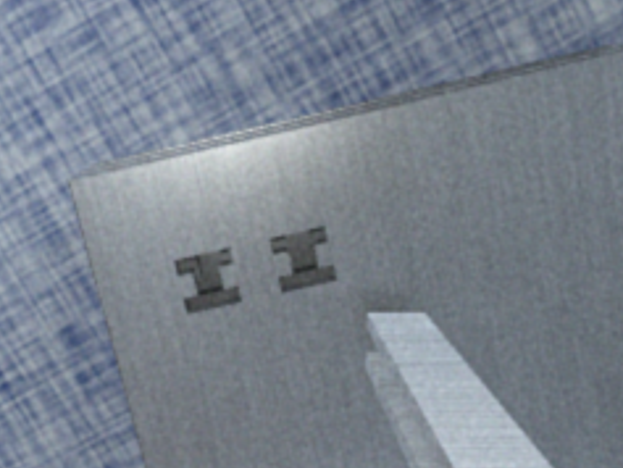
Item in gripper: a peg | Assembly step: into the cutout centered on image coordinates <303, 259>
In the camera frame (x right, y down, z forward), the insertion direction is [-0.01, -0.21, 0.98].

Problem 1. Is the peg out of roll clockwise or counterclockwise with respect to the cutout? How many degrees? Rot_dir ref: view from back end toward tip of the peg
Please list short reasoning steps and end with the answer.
Across its tip, its midline runs from (368, 339) to (420, 339)
Matched to the cutout, that would run from (369, 345) to (419, 333)
So it's rolled about 13° clockwise
=> clockwise, 13°
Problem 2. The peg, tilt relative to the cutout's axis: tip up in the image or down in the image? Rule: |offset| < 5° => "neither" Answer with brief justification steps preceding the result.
Tip at (394, 339)
50 mm back along its center line: (448, 427)
If it were straight, that would be at (445, 438)
The difference has a component of 11.1 px up in the image
At about 6.97 px/mm, that's 11.1 / 6.97 = 1.6 mm
Its back end leans asin(1.6 / 50) = 2° that way, so its tip points down in the image
=> neither
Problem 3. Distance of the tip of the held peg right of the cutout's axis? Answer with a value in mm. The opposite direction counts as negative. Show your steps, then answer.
Tip at (394, 339), cutout at (303, 259)
Gap along the axis ≈ 8.2 mm
Pushed straight in, it lands at (388, 328)
Its miss has a component of 86.4 px right
Scale that way ≈ 5.22 px/mm
Offset = 86.4 / 5.22 = 16.6 mm
=> 16.6
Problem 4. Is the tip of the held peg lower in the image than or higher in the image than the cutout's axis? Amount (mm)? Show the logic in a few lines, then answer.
Tip at (394, 339), cutout at (303, 259)
Gap along the axis ≈ 8.2 mm
Pushed straight in, it lands at (388, 328)
Its miss has a component of 68.6 px down in the image
Scale that way ≈ 5.09 px/mm
Offset = 68.6 / 5.09 = 13.5 mm
=> lower, 13.5 mm
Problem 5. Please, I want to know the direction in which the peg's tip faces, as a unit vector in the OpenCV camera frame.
[-0.02, -0.17, 0.98]
